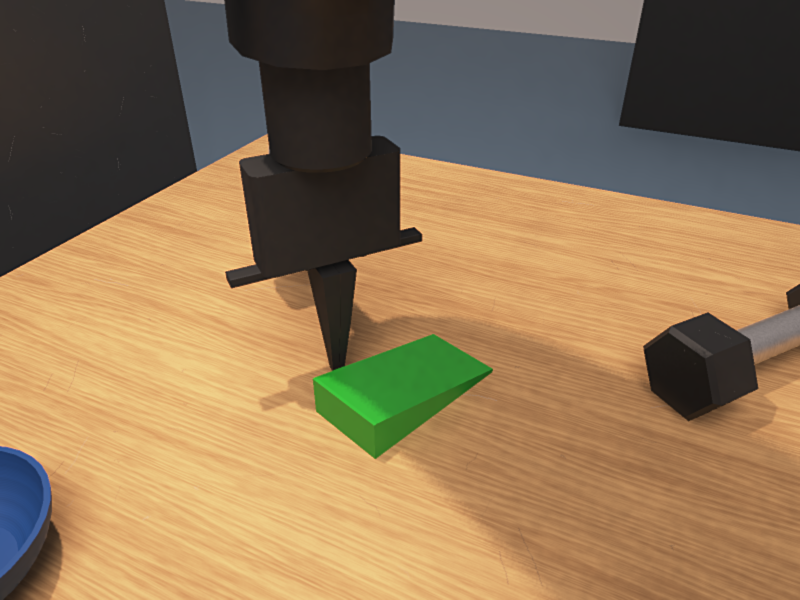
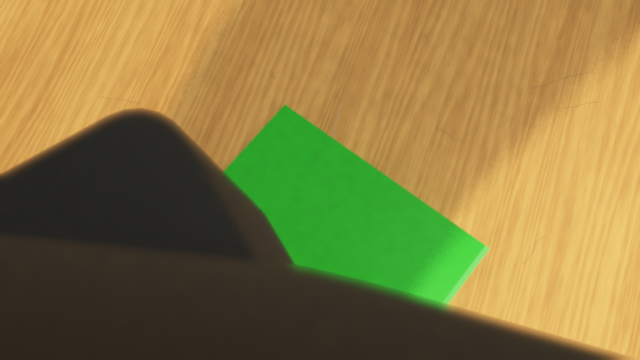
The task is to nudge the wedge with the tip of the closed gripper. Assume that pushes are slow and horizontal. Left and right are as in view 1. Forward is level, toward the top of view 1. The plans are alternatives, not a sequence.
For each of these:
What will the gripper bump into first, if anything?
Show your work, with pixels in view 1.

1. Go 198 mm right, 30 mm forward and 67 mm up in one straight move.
Path of the gripper's tip: [337, 369] to [644, 259]
Height above the table: 4 mm to 71 mm
After 24 mm, a finger hits the wedge at [378, 354].
Answer: The wedge

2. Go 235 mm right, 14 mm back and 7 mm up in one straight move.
Path of the gripper's tip: [337, 369] to [705, 376]
Height above the table: 4 mm to 11 mm
After 15 mm, a finger hits the wedge at [368, 357].
Answer: The wedge
